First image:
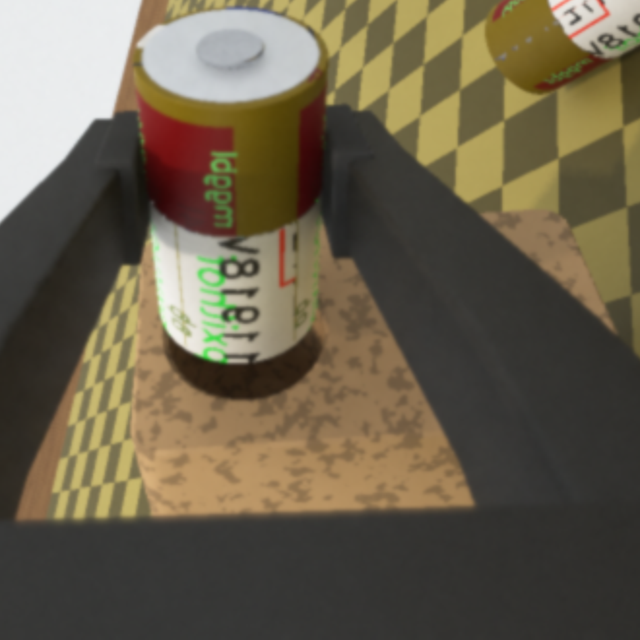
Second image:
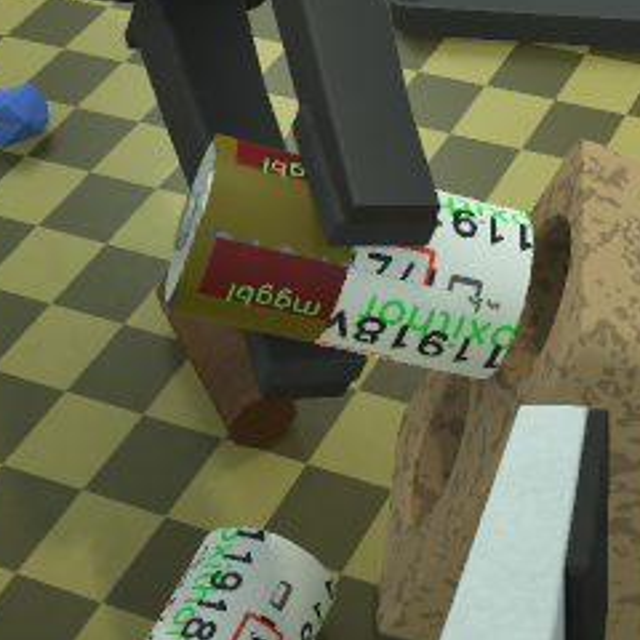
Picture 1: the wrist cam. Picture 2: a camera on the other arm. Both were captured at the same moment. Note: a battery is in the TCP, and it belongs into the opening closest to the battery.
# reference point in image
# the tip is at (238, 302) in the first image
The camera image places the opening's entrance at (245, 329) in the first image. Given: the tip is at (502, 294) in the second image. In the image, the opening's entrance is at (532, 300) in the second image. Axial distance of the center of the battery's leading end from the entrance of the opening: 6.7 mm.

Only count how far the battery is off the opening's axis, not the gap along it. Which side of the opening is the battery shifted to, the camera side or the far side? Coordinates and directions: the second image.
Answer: The camera side, 2.2 mm.
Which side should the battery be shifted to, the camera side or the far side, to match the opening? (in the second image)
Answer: The far side, 2.2 mm.
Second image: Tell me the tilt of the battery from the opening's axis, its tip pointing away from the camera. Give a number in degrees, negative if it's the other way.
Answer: 0
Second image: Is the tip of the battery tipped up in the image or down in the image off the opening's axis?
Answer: Up
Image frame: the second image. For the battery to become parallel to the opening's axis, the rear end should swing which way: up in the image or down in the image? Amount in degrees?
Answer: 4° up
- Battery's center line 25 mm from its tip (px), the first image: (235, 212)
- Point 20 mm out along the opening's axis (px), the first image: (239, 266)
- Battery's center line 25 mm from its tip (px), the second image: (379, 265)
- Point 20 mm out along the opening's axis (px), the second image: (438, 270)
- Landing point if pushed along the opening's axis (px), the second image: (534, 304)
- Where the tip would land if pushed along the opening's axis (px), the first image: (240, 322)
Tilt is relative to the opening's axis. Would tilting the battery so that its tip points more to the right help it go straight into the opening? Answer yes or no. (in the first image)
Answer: yes
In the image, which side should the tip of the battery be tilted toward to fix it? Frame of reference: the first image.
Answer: Right
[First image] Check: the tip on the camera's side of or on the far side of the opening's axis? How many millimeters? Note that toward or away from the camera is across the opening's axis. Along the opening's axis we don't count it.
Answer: 2.1 mm to the far side
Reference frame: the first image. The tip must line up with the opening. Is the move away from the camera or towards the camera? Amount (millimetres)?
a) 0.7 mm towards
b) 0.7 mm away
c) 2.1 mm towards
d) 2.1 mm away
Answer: c
